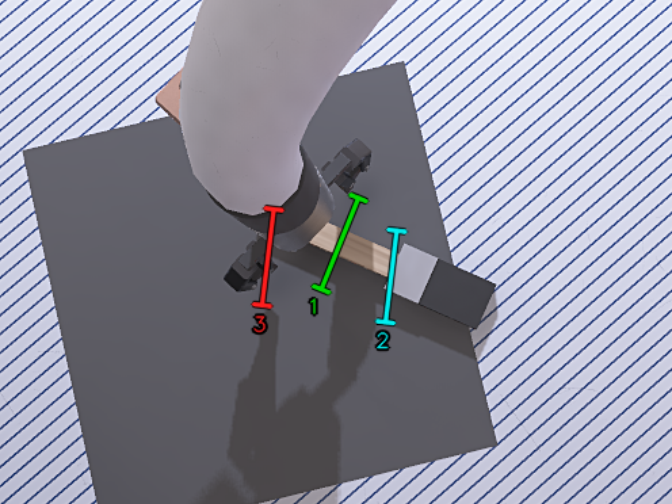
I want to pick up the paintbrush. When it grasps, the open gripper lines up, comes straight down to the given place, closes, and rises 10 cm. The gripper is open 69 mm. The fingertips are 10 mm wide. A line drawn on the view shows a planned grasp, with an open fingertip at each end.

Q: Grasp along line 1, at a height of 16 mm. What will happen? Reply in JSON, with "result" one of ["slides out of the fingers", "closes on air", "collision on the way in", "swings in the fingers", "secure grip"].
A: {"result": "closes on air"}
